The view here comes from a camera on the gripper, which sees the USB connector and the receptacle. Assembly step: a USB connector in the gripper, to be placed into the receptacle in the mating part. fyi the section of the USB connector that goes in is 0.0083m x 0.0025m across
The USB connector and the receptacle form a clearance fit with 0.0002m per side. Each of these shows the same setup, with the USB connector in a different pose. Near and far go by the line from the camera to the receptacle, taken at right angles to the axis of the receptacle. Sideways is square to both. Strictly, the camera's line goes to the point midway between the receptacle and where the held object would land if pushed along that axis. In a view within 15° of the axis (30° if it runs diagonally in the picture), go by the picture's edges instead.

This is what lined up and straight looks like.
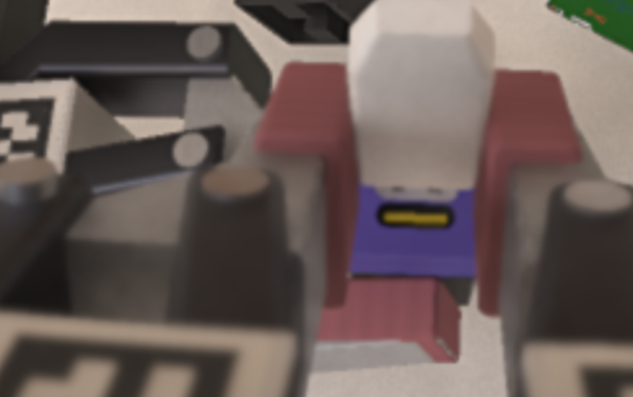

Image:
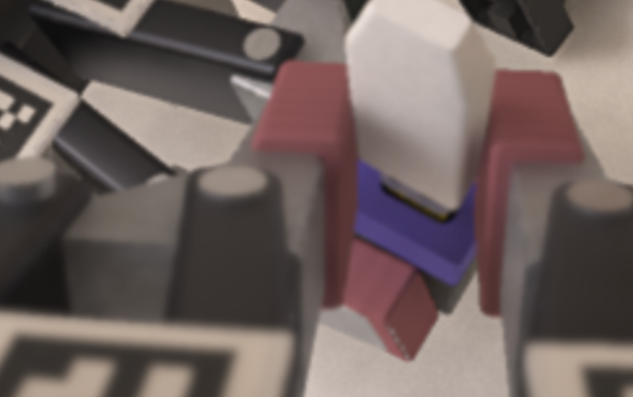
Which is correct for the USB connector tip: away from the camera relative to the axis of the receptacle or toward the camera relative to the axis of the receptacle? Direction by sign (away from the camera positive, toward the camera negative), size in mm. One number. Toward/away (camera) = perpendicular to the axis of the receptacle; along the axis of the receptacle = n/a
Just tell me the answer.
0.0
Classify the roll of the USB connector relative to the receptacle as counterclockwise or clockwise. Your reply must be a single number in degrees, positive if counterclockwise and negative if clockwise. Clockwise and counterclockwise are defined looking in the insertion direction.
0
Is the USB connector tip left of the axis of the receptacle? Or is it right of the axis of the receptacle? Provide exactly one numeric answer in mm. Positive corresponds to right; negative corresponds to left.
-0.2
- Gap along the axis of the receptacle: 2.6 mm

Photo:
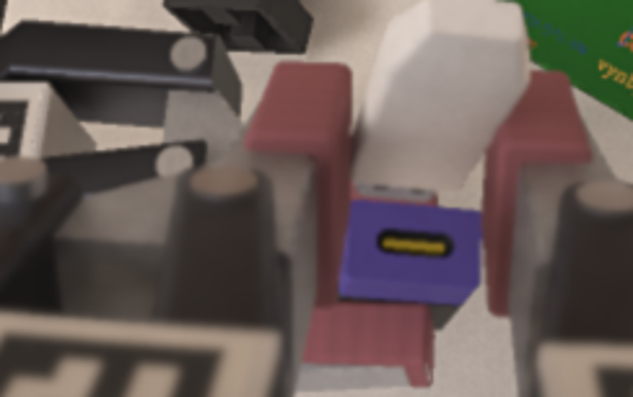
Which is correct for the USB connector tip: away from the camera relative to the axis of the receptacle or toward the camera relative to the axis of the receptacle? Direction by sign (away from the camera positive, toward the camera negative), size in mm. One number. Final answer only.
0.9
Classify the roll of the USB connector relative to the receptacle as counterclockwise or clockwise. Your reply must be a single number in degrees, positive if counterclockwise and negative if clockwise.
0
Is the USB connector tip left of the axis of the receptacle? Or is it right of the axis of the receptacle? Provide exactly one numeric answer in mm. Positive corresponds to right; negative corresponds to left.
-4.5
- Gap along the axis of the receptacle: 10.3 mm

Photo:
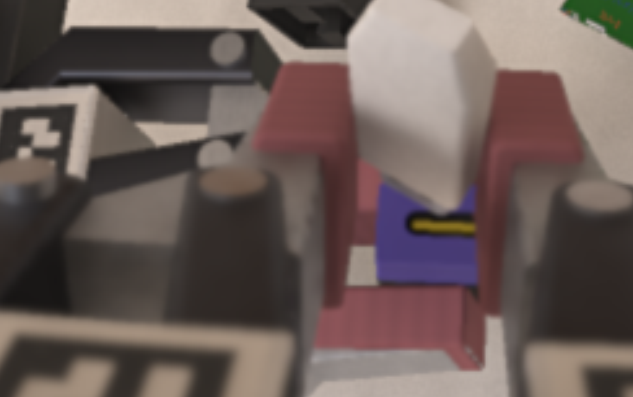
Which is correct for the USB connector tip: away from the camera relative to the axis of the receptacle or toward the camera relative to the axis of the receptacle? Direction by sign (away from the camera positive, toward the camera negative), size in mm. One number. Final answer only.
0.7
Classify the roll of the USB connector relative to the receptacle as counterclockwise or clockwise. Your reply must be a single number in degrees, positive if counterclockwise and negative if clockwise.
-29
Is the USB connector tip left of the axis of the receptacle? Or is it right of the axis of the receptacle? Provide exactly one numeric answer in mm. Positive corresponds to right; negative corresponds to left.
-3.2
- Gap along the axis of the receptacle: 8.8 mm

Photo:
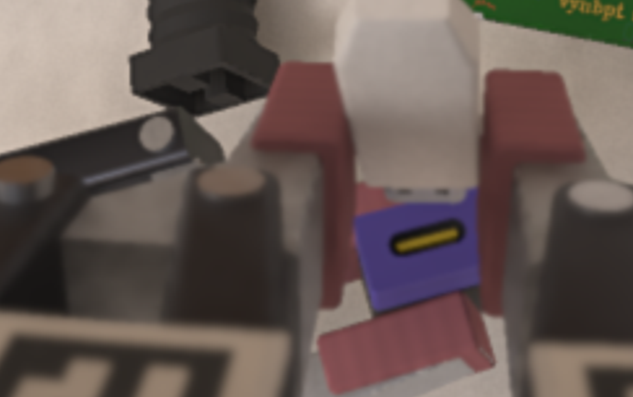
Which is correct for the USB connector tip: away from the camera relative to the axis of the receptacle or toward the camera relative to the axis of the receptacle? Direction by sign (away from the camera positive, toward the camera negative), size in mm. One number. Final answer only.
1.4
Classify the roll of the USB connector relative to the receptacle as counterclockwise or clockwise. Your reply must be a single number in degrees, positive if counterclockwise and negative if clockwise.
-18
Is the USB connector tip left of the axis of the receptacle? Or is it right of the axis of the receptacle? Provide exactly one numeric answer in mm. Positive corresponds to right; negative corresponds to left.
-0.5
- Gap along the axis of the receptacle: 10.5 mm

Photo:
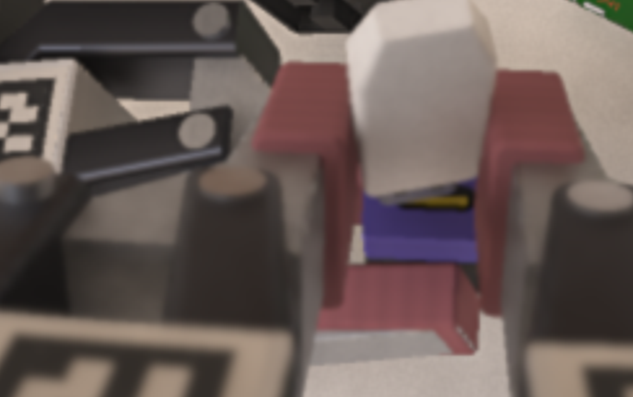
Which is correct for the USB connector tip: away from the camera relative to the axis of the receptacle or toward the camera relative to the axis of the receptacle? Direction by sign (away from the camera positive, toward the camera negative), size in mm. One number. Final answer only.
0.0
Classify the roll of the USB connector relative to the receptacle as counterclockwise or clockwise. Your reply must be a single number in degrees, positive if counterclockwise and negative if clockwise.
13
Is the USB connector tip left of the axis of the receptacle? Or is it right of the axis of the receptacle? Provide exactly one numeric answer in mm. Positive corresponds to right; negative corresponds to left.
-1.9
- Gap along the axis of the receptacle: 2.3 mm

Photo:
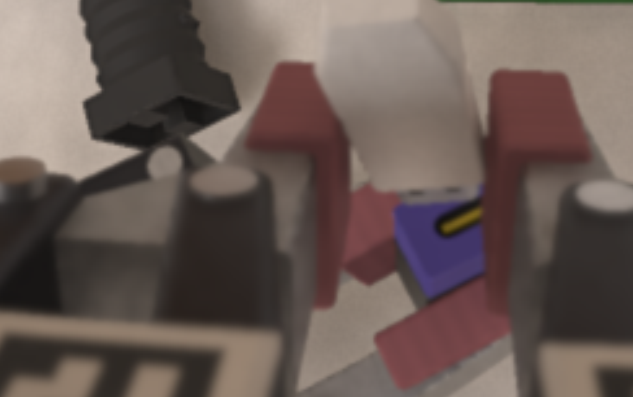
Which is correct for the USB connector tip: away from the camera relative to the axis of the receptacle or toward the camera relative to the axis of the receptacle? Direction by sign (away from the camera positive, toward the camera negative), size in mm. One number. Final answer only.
-0.9
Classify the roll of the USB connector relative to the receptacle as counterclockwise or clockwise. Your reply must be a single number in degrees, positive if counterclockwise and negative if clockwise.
-26
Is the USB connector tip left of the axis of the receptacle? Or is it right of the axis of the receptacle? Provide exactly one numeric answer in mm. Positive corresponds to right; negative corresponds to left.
-3.5
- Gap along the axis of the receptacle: 8.5 mm

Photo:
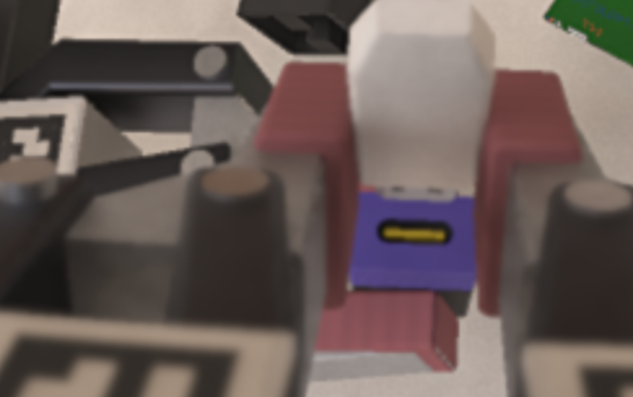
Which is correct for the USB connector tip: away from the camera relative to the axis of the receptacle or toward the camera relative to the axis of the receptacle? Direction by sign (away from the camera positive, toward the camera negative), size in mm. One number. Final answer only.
0.2
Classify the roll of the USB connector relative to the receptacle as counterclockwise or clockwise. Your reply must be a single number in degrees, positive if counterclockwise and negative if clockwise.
0
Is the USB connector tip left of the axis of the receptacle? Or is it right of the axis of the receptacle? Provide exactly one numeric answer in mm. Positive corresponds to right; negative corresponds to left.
0.0
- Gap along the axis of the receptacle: 14.2 mm
